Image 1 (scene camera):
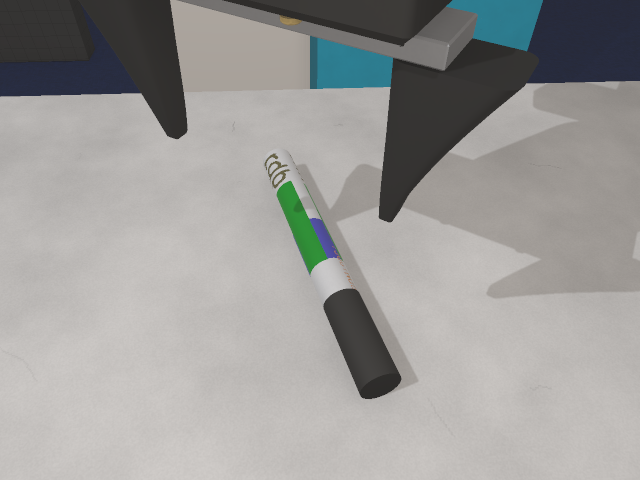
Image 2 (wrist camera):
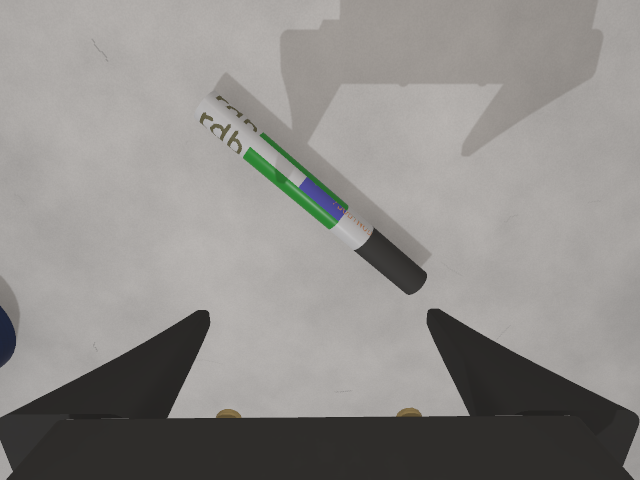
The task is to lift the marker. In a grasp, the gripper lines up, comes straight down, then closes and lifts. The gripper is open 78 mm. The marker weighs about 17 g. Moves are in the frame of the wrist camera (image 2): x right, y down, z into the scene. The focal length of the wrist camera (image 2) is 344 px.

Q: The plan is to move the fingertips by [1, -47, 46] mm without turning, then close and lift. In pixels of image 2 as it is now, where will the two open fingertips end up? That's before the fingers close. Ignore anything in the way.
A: [241, 201] and [399, 200]

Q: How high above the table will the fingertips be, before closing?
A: 13 mm

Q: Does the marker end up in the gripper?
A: No.
